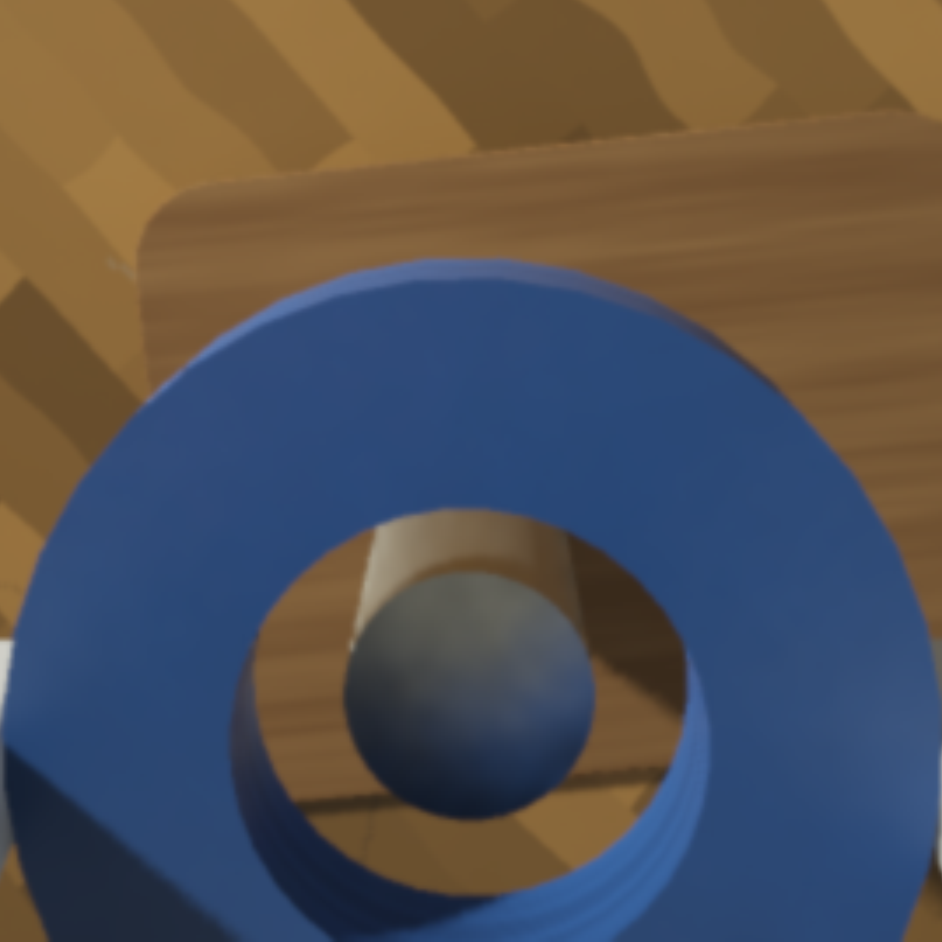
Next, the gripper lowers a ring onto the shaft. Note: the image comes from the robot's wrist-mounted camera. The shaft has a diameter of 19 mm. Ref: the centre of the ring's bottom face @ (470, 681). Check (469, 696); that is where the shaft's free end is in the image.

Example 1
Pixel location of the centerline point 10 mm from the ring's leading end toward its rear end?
(468, 746)
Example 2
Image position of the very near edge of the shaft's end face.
(470, 572)
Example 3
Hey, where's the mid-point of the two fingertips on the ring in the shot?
(469, 691)
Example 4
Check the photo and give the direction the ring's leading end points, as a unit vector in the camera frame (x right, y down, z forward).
[0.03, -0.03, 1.00]
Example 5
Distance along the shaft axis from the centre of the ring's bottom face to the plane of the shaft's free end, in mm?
9 mm
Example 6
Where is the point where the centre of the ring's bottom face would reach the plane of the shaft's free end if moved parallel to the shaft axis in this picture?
(470, 635)
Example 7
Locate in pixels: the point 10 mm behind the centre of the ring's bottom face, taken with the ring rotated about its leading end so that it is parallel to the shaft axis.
(469, 746)
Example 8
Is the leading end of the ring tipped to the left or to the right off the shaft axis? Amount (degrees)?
0°
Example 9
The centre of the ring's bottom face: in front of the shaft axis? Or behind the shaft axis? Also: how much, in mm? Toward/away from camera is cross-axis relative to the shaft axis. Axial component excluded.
In front, 5 mm
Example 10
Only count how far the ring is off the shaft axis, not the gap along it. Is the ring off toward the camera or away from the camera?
toward the camera
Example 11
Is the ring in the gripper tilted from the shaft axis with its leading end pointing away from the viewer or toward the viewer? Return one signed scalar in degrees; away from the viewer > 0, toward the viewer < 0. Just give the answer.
0
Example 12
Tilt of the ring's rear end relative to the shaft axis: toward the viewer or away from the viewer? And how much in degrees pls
0°
